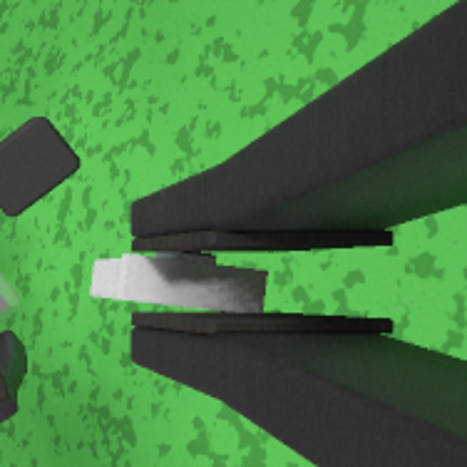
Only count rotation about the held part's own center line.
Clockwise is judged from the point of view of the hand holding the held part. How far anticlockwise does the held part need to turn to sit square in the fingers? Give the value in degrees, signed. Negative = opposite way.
+7
